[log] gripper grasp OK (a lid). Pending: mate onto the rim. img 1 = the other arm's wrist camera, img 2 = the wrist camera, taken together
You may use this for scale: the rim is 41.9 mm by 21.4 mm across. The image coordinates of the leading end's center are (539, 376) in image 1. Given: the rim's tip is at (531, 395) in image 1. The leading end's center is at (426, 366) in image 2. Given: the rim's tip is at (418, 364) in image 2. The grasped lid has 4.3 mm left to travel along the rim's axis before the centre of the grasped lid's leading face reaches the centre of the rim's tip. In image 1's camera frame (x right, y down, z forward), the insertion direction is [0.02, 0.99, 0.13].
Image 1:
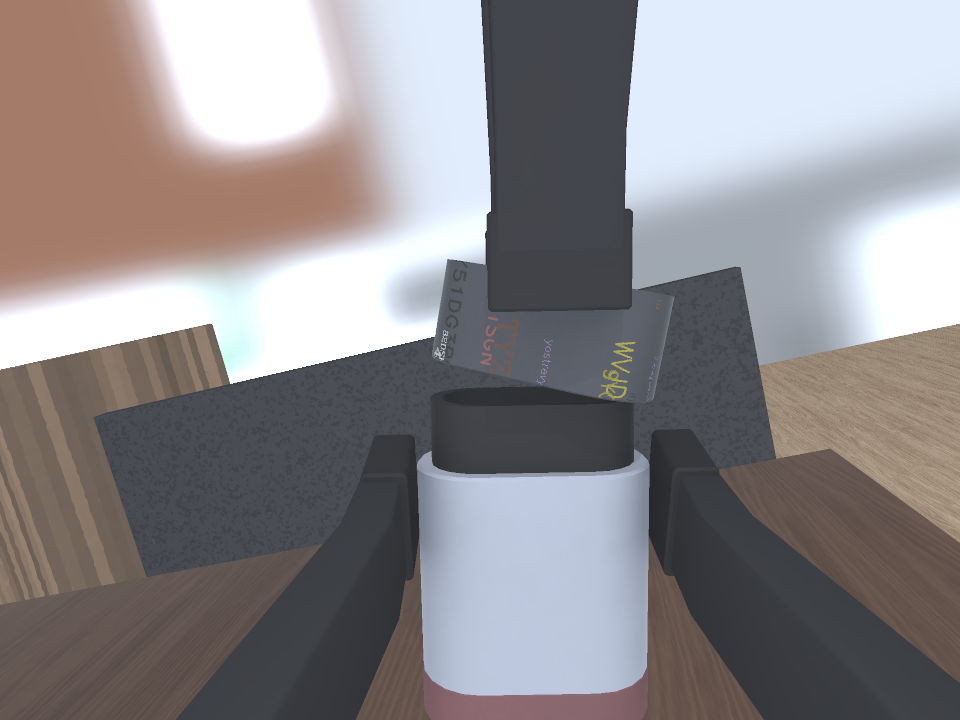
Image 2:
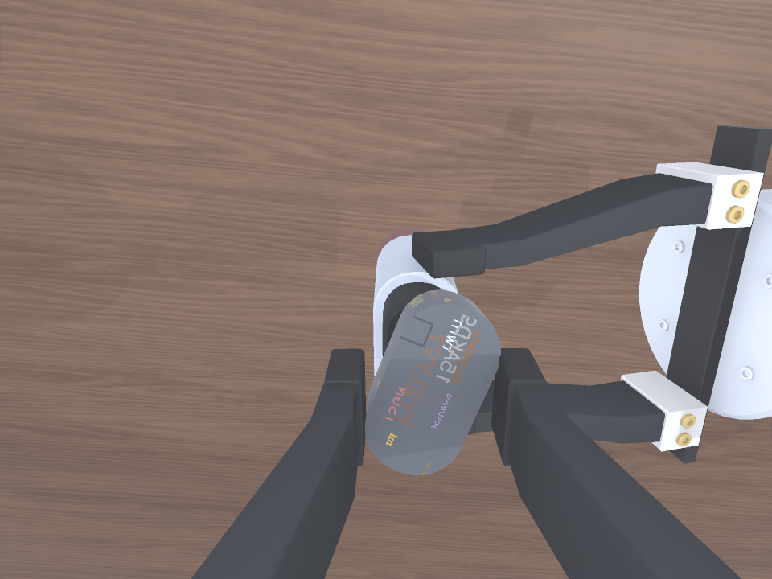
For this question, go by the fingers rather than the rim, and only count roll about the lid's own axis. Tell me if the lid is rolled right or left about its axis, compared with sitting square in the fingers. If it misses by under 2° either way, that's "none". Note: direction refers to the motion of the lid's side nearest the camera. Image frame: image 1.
left
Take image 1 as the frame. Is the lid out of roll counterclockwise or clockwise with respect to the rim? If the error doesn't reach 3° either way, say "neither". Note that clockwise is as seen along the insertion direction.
clockwise
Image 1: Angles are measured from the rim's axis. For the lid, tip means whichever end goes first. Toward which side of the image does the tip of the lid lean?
Left
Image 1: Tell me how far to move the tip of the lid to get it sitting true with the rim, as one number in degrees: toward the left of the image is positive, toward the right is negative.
-11°
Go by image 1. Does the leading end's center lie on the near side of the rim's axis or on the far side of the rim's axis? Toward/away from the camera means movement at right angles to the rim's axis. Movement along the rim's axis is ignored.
near side
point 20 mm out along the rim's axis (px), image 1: (530, 298)
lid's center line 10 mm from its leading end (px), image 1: (547, 327)
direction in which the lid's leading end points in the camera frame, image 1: [-0.17, 0.98, 0.12]
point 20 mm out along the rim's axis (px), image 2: (422, 401)
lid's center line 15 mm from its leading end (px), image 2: (430, 384)
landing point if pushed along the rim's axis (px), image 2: (425, 359)
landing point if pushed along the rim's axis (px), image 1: (539, 396)
